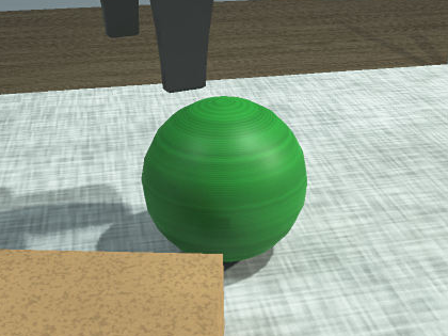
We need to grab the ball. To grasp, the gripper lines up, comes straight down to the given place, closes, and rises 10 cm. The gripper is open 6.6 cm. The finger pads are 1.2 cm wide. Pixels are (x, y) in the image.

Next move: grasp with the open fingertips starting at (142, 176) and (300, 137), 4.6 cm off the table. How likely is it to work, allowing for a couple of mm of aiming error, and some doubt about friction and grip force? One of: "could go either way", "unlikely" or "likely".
could go either way
